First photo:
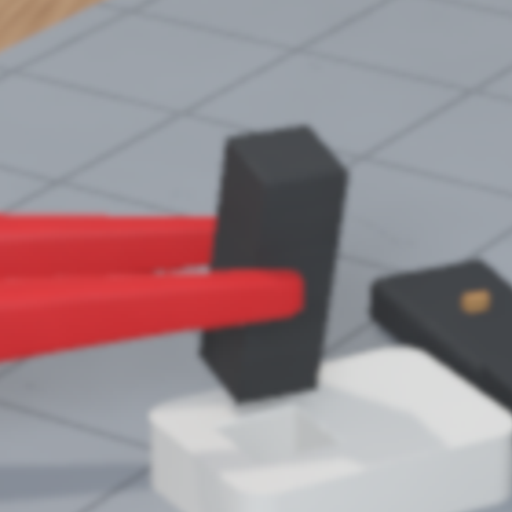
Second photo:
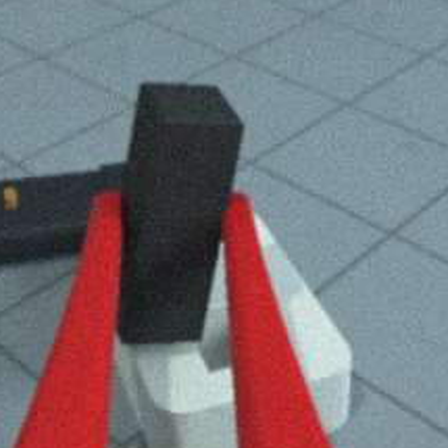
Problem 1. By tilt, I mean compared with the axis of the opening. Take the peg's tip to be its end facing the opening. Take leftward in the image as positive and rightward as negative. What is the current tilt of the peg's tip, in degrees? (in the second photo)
9.7°
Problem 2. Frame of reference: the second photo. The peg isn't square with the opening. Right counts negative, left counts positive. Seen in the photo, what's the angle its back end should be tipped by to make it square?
9.7°
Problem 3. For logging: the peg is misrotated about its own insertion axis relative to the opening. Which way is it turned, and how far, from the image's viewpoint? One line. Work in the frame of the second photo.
clockwise 3.2 degrees
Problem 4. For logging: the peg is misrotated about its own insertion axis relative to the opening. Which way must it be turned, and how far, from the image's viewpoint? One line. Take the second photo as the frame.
counterclockwise 3.2 degrees
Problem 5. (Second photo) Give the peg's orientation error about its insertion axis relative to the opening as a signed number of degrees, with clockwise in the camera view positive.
3.2°
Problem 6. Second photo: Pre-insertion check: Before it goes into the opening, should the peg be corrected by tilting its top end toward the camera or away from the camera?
Its top end should be tilted 5.0° toward the camera.
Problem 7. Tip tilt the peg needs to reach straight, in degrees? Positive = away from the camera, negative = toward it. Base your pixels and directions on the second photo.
+5.0°
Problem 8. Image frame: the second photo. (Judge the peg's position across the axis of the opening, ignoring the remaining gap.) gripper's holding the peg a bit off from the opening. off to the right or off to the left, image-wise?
to the left
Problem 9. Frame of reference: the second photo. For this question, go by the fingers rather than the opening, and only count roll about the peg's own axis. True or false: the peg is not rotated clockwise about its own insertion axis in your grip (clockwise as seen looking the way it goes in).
True
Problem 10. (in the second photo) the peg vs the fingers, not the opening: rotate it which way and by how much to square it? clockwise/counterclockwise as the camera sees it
clockwise, 15.8°
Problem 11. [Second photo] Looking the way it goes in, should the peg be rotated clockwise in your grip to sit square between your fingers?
Yes
